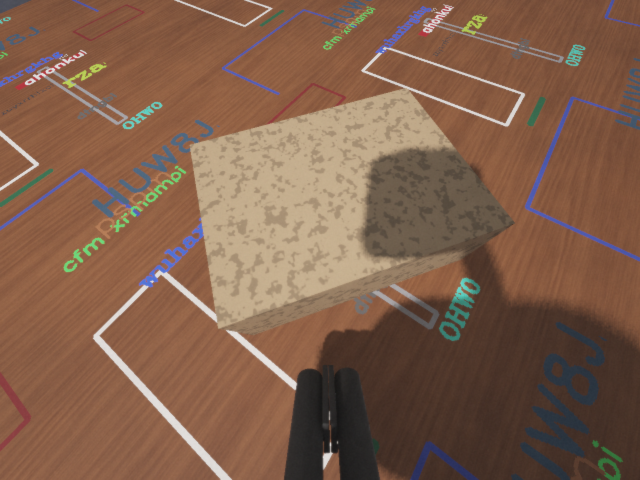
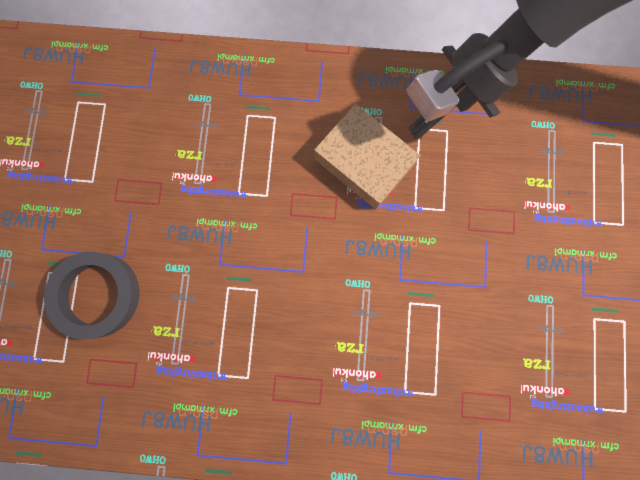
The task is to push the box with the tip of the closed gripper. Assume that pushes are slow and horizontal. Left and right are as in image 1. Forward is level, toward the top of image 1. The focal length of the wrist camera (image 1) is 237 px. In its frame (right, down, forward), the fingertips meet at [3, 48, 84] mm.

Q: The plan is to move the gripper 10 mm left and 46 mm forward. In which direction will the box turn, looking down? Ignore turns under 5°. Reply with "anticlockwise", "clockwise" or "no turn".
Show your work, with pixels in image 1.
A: The push goes from [328, 376] to [304, 255].
In image 1, it goes mostly up.
The center of mass is at [333, 205].
The push's line passes left of the center of mass.
Pushing up, left of the center of mass, turns it clockwise.
Answer: clockwise

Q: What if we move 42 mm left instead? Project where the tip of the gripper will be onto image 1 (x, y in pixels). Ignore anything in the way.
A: [210, 375]
